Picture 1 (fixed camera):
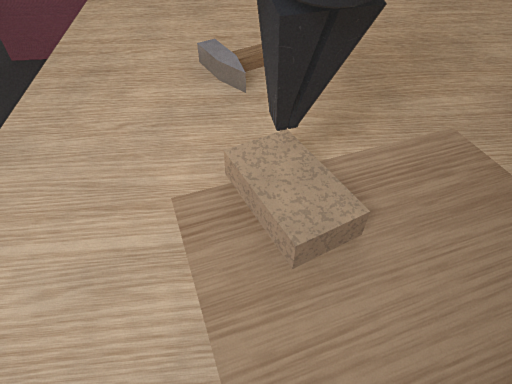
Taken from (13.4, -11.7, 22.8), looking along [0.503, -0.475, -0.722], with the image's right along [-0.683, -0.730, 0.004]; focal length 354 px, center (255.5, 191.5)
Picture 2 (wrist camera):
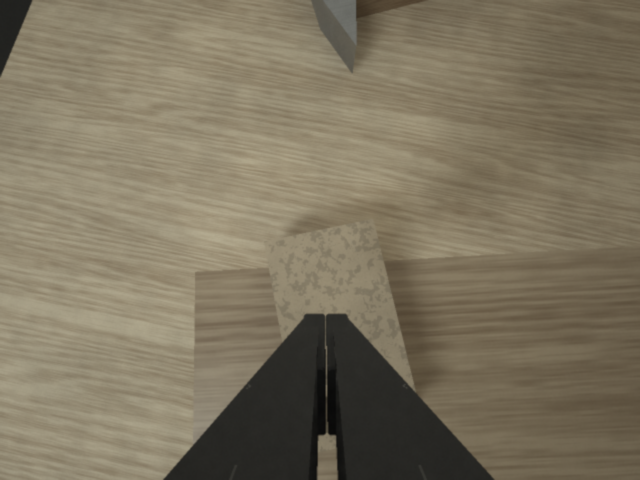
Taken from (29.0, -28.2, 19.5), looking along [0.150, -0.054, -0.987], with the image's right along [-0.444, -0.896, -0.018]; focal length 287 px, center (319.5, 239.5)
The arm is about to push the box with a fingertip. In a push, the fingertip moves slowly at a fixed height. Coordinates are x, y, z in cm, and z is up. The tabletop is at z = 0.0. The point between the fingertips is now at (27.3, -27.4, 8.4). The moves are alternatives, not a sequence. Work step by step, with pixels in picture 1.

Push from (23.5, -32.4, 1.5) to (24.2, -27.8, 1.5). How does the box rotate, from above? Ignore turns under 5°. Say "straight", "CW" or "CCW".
Center of mass: (289, 190)
Path: (351, 183) to (309, 204)
Looking along the push, its line passes 2.2 cm left of the center of mass.
Pushing on the left turns it clockwise.
Answer: CW

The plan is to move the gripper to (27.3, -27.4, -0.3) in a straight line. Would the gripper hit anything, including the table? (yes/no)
Path of the gripper's tip: (283, 118) to (277, 202)
Height above the table: 8.4 cm to -0.3 cm
After 5.3 cm, a finger hits the box at (281, 183).
Answer: yes

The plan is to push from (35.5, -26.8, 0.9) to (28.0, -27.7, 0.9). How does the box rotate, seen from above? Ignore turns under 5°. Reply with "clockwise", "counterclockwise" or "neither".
Center of mass: (289, 190)
Path: (212, 151) to (274, 187)
The line of the push goes through the center of mass.
That leaves almost no lever to turn it.
Answer: neither
